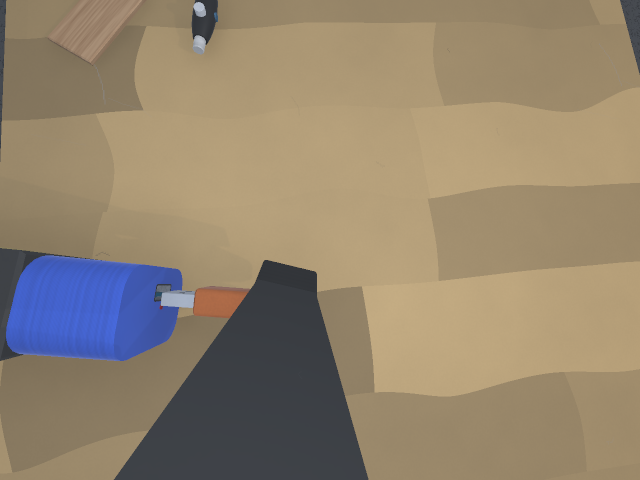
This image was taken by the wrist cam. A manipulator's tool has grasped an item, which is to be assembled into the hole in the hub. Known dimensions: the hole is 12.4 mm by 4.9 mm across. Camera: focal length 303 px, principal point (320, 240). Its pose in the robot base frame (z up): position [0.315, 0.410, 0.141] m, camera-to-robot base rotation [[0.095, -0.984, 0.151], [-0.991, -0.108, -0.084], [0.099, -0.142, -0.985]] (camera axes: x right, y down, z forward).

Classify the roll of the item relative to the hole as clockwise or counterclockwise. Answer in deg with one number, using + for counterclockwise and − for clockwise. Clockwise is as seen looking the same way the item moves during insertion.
3
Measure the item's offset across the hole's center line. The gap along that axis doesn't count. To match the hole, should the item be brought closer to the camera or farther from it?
Farther
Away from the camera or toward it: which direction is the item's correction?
Away from the camera.
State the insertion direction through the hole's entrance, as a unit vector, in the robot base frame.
[0.00, 1.00, 0.00]
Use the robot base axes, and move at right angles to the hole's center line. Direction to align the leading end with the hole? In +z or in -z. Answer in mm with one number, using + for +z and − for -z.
-2.9
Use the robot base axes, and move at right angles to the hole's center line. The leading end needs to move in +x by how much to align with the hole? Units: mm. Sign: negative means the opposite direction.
1.4
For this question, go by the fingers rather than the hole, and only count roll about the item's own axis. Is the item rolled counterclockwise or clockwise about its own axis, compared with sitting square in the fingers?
clockwise
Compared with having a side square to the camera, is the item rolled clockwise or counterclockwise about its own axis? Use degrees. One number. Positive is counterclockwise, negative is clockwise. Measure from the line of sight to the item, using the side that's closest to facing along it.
7
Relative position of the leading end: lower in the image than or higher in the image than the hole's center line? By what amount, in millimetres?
lower, 1.6 mm
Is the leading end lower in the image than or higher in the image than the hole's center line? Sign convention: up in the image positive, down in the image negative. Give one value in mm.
-1.6
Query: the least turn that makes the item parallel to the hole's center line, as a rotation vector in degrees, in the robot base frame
[5, 0, -1]
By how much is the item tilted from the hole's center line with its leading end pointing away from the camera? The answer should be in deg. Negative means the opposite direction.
5
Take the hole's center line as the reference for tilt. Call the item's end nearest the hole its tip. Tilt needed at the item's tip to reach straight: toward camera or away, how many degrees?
Toward, 5°
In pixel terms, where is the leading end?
(169, 297)
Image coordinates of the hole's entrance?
(163, 292)
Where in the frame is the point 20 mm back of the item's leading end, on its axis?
(224, 301)
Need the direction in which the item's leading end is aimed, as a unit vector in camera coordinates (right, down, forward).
[-1.00, -0.07, 0.00]
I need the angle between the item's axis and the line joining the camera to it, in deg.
65 degrees
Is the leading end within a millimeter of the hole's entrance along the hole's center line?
no
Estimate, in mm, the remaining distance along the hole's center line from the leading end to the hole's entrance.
3.5 mm
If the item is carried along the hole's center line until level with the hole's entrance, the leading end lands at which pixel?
(159, 296)
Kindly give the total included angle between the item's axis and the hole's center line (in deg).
5 degrees
